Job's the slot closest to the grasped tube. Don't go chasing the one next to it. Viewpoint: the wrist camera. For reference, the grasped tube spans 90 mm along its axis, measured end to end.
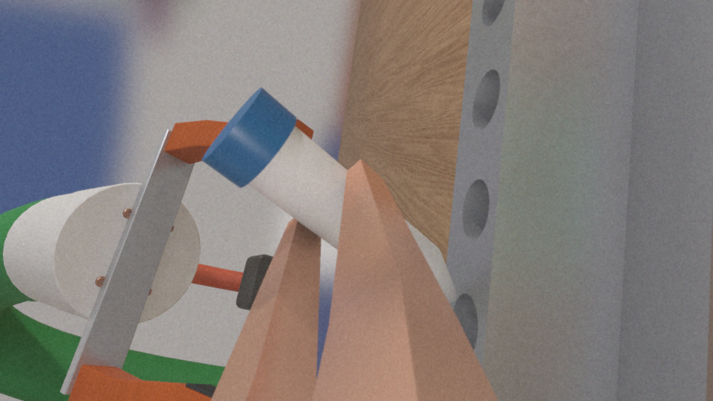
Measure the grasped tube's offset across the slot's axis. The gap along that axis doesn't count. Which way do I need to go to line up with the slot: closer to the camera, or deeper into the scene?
Closer to the camera.

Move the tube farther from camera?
No

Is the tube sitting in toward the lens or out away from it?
out

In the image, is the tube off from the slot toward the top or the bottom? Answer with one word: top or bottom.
top

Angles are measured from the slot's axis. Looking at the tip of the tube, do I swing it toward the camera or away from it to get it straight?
Toward

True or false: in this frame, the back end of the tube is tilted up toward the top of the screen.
True

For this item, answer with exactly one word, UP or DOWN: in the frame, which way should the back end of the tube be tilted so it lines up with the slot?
DOWN
